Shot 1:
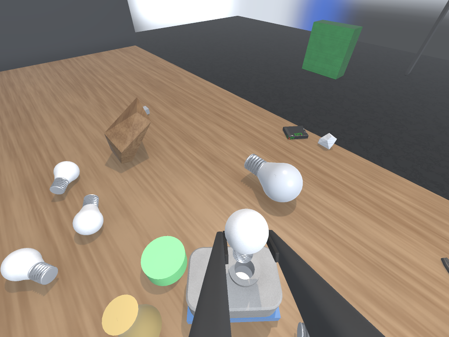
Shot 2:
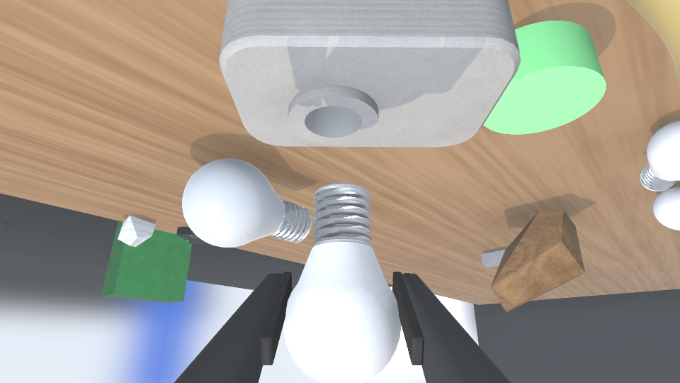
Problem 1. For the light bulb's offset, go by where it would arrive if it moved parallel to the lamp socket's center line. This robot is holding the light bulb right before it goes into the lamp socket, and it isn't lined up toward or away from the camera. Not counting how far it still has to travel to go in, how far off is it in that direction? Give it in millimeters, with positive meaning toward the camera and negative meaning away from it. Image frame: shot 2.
-4 mm

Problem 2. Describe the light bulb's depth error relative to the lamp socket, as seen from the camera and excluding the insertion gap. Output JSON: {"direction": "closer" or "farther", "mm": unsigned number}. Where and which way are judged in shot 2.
{"direction": "farther", "mm": 4}

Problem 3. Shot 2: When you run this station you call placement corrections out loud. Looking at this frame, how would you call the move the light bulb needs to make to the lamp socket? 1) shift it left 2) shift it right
1

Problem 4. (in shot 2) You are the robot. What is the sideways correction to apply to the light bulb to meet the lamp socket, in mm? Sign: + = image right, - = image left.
-3 mm
